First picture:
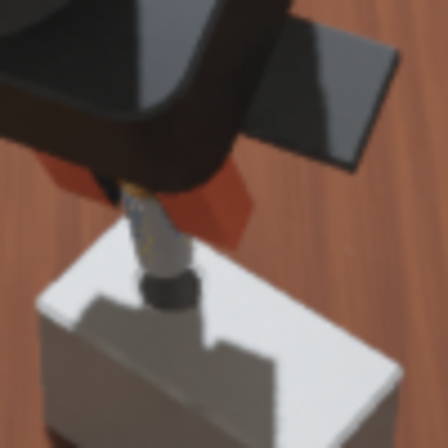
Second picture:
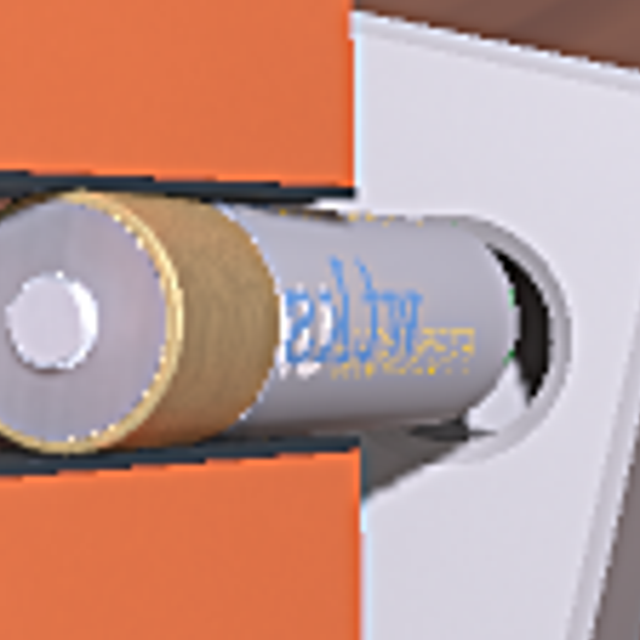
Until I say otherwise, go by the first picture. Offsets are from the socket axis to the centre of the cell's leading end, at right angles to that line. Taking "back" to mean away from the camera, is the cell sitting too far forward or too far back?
too far back
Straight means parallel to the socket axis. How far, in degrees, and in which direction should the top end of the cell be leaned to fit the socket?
6° to the right
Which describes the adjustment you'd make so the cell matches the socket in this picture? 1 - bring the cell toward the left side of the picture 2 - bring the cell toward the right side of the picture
2
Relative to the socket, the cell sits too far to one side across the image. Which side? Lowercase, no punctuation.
left
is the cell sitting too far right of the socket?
no
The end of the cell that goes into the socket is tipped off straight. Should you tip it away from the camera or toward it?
toward
